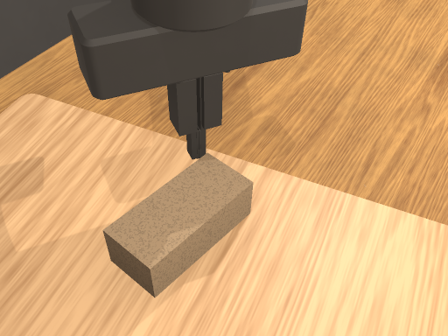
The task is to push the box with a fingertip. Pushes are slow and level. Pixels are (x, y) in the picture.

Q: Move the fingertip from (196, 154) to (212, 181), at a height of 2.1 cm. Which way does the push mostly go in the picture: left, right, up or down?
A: down

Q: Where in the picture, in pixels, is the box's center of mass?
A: (182, 221)

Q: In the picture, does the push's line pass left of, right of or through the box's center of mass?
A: Right of it

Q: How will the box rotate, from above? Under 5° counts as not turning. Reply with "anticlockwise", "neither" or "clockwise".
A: clockwise
